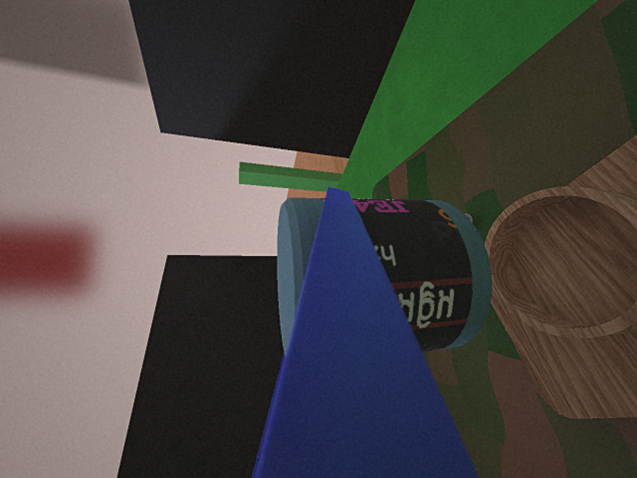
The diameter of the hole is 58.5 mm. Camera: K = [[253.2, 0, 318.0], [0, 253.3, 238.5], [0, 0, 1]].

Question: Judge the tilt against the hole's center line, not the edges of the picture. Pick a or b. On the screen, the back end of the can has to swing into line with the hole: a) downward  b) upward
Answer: b
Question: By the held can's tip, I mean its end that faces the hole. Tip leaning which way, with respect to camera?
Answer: Toward the camera.
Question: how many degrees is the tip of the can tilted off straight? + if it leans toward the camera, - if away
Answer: +4°
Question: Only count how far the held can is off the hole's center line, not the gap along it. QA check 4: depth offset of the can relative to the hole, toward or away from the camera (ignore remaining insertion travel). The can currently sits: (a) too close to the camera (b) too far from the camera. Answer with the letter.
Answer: b
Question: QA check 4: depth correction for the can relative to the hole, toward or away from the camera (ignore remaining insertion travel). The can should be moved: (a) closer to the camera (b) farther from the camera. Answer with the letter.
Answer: a
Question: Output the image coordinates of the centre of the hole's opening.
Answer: [549, 260]
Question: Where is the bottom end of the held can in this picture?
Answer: [432, 271]
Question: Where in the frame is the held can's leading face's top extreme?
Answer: [427, 207]
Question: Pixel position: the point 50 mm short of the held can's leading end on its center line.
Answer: [311, 278]
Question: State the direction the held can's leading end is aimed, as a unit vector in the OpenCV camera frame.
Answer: [0.97, -0.02, 0.24]
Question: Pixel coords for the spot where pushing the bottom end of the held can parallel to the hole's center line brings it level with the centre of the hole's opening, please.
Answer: [536, 270]
